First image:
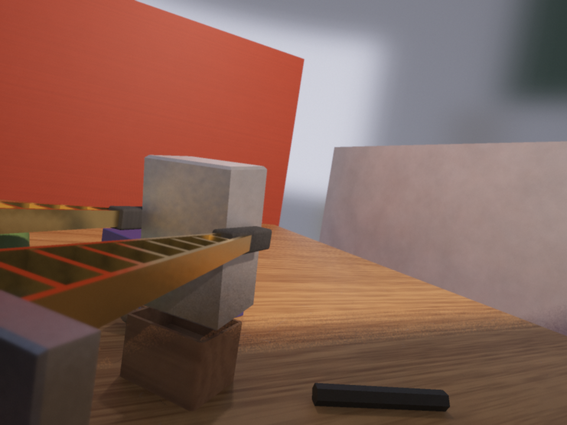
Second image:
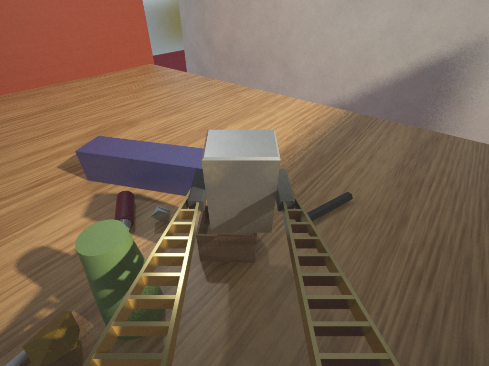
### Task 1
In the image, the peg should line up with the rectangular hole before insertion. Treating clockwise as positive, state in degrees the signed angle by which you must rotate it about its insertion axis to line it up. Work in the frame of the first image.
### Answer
+2°
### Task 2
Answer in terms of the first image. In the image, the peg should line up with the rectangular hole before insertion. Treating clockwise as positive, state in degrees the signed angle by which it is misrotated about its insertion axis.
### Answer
-2°
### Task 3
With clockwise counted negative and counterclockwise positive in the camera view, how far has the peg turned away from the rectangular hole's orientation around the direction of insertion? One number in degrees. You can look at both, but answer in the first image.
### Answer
+2°
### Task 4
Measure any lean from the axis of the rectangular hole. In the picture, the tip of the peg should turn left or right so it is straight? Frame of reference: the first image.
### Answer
left
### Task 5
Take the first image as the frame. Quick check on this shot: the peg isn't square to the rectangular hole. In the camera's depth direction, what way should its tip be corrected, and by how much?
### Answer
Toward the camera, 5°
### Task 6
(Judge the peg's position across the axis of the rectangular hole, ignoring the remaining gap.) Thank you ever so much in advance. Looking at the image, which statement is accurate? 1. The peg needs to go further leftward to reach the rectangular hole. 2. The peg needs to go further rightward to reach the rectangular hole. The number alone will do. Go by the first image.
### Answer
1
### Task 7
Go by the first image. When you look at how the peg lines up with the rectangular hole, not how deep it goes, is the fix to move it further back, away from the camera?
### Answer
Yes
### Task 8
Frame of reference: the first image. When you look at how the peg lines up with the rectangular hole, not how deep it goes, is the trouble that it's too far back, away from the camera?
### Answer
No
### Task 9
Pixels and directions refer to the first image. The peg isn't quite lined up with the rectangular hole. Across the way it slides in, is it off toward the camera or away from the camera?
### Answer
toward
